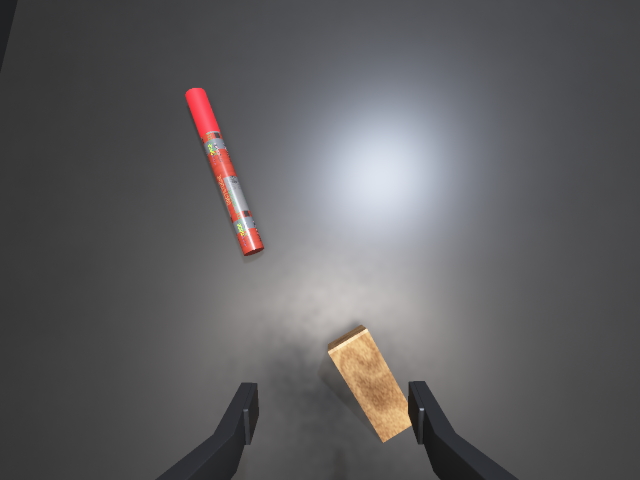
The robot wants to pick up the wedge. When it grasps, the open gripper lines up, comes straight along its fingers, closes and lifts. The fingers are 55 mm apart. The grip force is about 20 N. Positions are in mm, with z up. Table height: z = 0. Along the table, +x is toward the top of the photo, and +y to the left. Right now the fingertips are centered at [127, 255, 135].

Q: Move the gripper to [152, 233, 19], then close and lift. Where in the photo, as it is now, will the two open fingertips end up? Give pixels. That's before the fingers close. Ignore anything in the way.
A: [323, 316] and [403, 315]

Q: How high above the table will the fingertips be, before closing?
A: 19 mm

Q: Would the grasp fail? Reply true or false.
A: true

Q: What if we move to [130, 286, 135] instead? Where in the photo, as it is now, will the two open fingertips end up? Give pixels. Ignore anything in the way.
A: [175, 388] and [322, 387]

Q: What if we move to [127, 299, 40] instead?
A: [218, 358] and [304, 357]

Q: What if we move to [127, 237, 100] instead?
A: [312, 378] and [431, 377]

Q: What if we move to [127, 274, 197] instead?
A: [105, 476] and [376, 476]
